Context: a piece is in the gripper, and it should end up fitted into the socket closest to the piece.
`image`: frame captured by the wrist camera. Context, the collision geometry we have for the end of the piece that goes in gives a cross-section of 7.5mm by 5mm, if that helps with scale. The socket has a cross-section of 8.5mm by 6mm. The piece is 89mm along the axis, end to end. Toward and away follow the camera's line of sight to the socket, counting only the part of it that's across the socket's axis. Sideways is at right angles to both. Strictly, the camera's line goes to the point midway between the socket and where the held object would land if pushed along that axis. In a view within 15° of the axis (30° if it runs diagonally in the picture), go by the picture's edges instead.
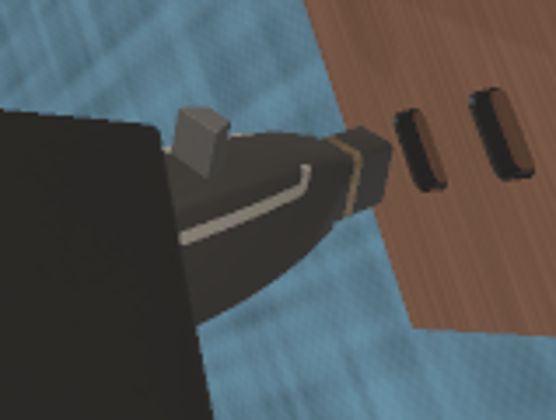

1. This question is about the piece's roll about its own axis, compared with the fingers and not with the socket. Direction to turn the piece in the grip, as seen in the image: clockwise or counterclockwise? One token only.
clockwise
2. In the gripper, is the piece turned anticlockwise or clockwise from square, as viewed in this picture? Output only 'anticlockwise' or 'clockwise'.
anticlockwise
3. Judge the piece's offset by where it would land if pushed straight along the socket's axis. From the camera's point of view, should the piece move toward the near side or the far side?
Toward the far side.
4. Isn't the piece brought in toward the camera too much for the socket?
Yes
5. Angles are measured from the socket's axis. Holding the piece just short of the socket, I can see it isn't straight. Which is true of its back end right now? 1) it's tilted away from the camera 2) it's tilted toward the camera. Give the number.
2
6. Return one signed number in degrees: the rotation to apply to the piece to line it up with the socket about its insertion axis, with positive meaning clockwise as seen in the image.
-37
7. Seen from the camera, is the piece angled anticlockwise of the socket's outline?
No
